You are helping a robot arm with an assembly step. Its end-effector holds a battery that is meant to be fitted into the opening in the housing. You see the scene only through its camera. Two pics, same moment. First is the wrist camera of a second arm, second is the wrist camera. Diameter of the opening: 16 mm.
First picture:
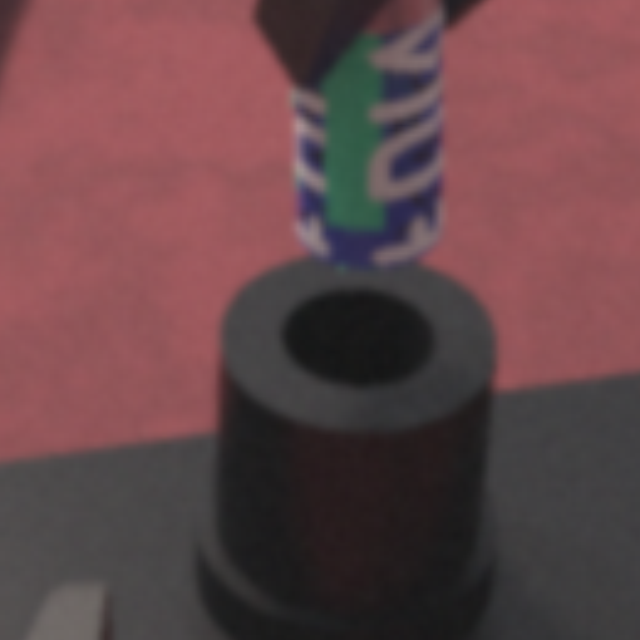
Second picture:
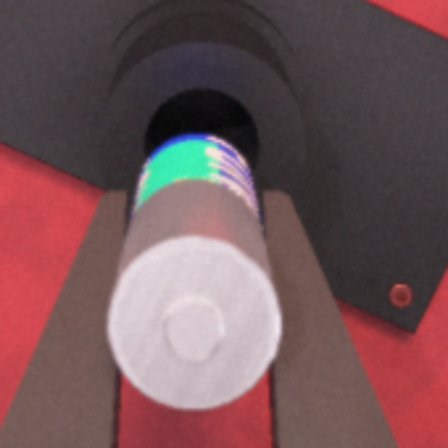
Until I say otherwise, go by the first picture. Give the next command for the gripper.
Tilt the battery's rear end 3.8 deg right and 3.9 deg towards the camera, pivoting on its leading end. Move the battery 1.7 mm away from the camera. Then guide it straight in.
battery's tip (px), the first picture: (370, 232)
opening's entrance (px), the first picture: (358, 336)
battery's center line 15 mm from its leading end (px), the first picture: (368, 101)
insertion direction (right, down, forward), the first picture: [-0.06, 0.86, 0.51]
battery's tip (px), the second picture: (195, 190)
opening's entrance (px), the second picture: (201, 145)
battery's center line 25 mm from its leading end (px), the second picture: (195, 244)
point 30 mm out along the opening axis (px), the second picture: (203, 219)
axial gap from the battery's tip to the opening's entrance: 14.8 mm
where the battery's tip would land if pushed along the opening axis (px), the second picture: (195, 156)
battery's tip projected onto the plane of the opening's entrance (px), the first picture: (362, 347)
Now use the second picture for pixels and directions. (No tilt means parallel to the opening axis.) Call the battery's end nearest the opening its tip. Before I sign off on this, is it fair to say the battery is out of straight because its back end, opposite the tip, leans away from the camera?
No
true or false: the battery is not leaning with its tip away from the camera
false
